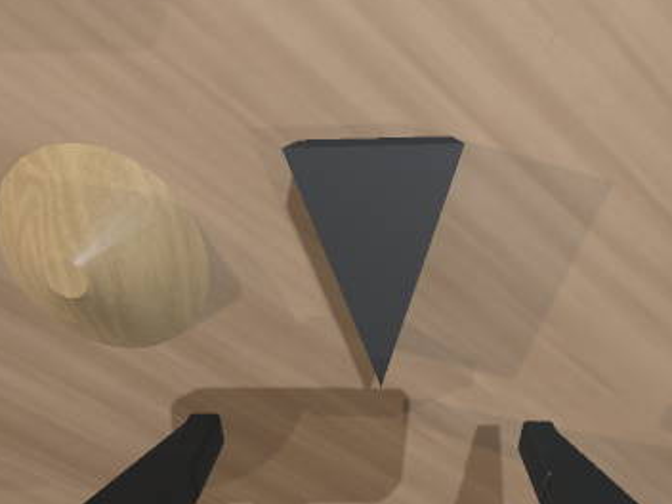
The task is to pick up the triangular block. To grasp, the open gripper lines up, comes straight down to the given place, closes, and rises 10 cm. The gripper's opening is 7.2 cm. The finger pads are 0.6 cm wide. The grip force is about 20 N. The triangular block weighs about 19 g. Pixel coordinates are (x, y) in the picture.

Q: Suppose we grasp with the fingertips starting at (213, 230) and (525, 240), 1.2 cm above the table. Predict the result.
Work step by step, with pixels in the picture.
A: Way in: clear.
The fingers overlap it by 1.1 cm from their tips.
Width at the pads: 2.4 cm
Once gripped, the pads press on it about 20° from head-on.
Weight: about 19 g
Center of mass: (376, 228), 0.2 cm horizontally from the middle of where it's gripped
The pads can hold that.
Answer: It's held firmly, and lifts cleanly.
